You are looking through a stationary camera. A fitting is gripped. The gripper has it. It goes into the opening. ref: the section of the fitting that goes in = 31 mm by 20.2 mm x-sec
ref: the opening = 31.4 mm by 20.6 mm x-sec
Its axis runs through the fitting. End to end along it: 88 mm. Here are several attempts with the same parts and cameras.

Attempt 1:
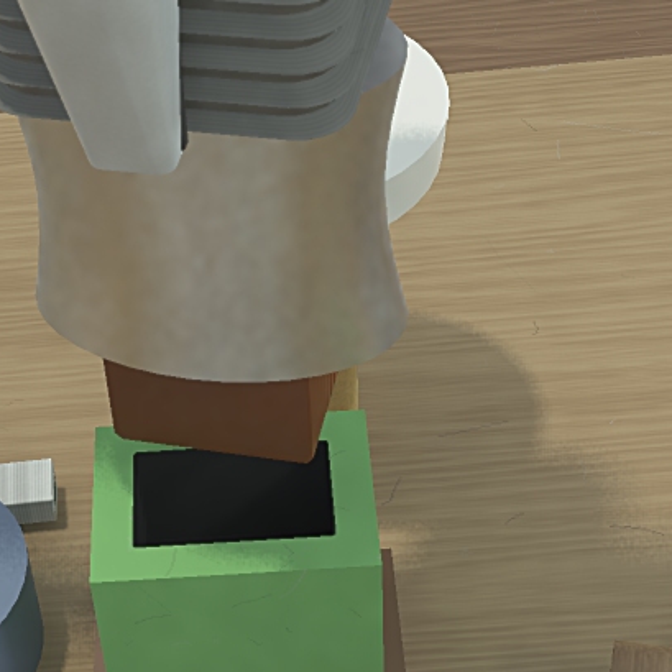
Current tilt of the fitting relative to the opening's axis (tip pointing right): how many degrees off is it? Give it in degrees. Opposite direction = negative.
0
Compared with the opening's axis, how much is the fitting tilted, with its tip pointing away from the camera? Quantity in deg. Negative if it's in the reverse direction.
0
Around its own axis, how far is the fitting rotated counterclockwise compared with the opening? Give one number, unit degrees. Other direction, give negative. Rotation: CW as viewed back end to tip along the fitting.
-15
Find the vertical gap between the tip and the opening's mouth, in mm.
13 mm

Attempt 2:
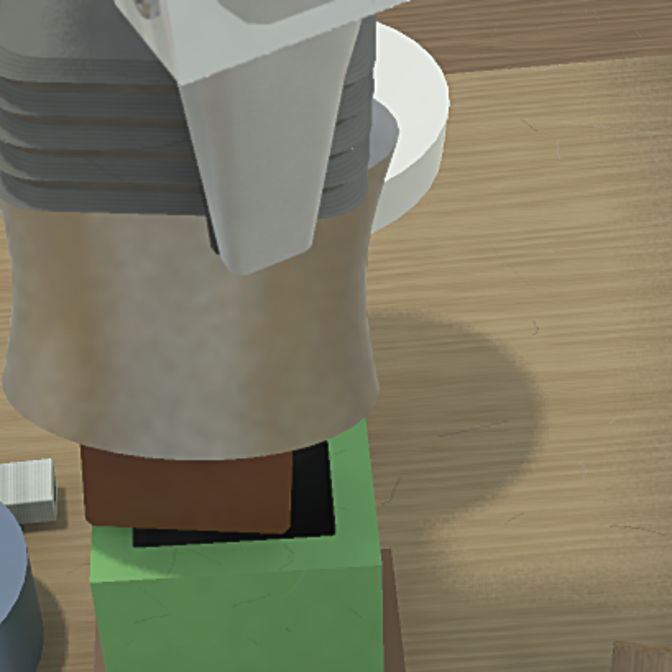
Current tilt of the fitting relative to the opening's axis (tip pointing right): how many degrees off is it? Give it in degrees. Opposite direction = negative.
-4
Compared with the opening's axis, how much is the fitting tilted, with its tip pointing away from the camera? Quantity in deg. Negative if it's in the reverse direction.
-1
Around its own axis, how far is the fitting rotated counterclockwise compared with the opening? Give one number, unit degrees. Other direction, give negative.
-4
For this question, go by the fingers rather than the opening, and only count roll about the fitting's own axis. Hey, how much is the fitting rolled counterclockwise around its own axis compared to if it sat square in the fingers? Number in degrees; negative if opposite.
-27
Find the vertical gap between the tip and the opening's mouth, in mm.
3 mm

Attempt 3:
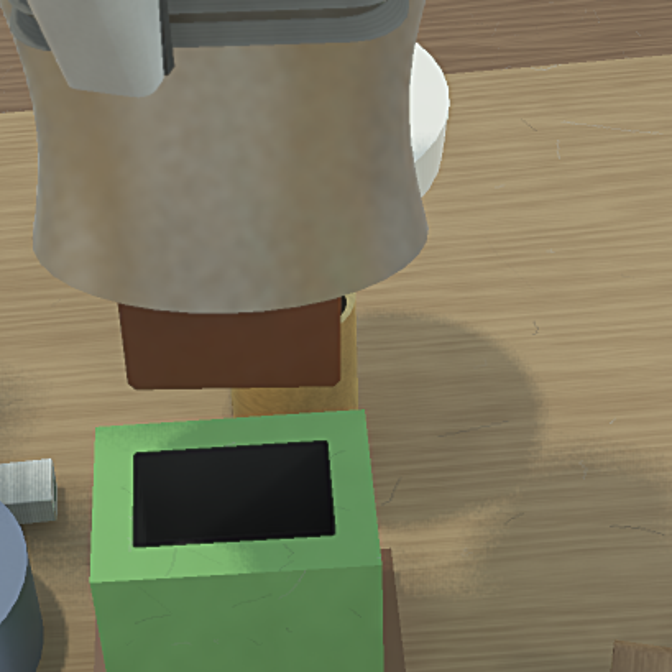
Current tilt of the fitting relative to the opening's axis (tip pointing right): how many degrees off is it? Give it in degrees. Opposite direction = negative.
-1
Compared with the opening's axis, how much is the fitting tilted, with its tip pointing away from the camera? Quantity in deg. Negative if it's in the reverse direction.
2
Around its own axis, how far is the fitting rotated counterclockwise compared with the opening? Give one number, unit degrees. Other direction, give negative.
-3
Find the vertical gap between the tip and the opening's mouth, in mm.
27 mm

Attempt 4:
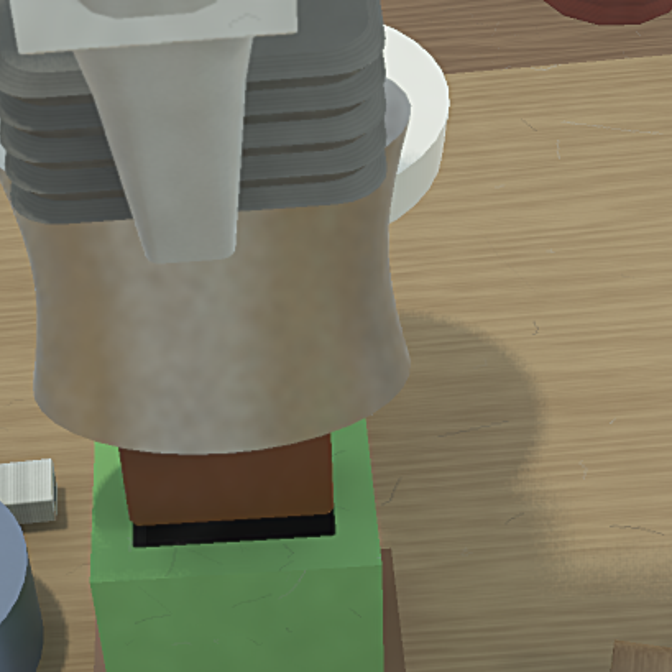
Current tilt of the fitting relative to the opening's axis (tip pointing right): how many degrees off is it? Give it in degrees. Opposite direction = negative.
0
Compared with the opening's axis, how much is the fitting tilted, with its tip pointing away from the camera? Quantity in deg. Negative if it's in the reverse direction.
0
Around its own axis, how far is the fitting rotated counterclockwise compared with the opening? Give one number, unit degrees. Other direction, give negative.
0
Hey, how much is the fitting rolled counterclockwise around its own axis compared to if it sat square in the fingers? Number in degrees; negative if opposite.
0
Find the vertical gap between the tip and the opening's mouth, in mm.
4 mm

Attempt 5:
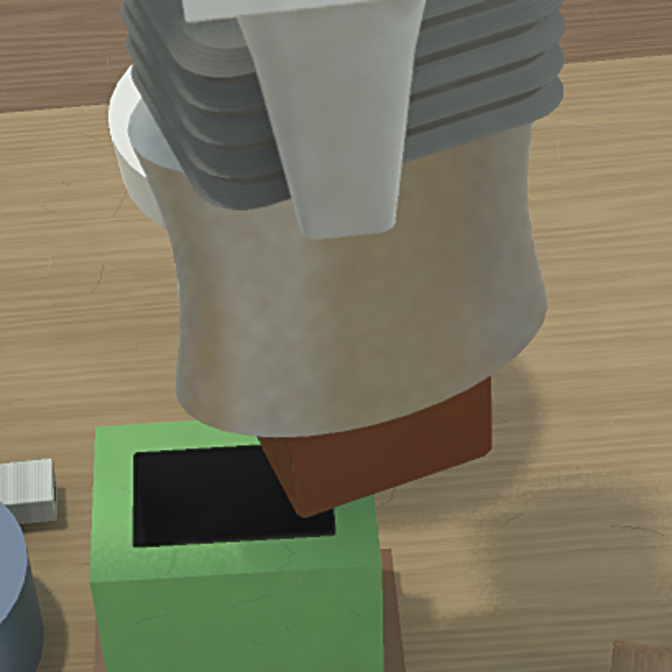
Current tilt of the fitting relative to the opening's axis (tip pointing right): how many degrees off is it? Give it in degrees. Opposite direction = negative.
2
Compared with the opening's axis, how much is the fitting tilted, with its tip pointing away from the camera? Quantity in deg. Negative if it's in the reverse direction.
1
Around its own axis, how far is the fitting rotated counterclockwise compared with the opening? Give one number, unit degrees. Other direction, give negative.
18
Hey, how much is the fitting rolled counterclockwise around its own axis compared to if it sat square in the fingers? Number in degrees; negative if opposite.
18
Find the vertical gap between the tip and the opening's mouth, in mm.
12 mm

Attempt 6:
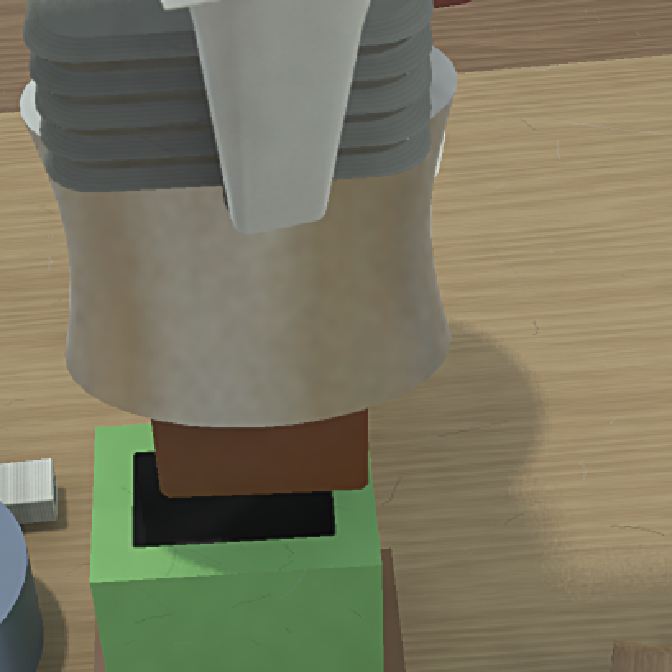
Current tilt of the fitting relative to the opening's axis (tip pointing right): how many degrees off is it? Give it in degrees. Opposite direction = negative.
0
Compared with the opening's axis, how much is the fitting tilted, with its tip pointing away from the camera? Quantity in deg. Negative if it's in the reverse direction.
1
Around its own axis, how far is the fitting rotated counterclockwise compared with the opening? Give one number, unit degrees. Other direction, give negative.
-2
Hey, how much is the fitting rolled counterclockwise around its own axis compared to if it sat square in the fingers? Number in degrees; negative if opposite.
-14
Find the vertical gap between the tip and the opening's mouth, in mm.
10 mm

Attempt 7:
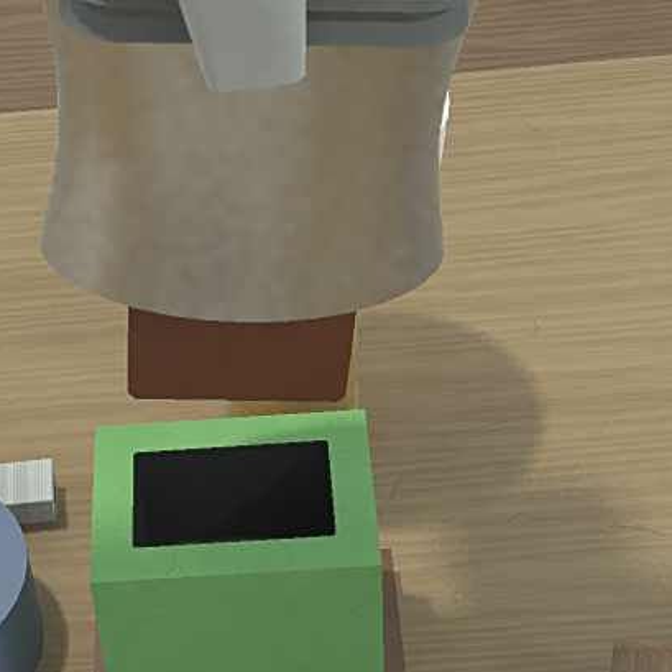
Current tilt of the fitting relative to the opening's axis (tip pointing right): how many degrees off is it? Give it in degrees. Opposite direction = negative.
-6
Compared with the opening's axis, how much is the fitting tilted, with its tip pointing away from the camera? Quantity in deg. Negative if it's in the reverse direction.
1
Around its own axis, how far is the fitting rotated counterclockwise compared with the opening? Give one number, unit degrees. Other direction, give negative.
0
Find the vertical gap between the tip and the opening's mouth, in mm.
30 mm

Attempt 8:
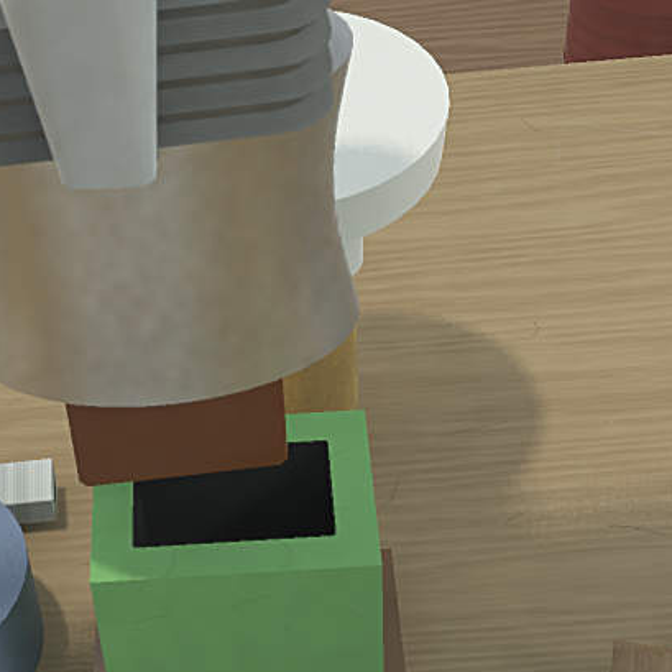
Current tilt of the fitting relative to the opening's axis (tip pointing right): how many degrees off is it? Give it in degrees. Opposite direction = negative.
0
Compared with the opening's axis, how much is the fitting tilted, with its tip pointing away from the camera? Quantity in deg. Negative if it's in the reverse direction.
0
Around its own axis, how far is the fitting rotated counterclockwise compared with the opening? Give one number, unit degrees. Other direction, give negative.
4
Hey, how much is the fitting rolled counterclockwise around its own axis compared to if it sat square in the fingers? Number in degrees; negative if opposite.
7
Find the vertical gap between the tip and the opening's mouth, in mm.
15 mm
